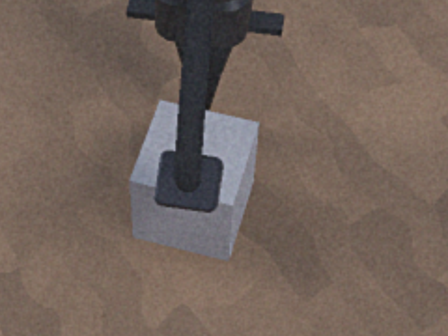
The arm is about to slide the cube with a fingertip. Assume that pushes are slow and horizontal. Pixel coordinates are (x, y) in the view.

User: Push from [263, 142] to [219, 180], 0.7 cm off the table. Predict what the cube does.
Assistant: It slides along with almost no turn.
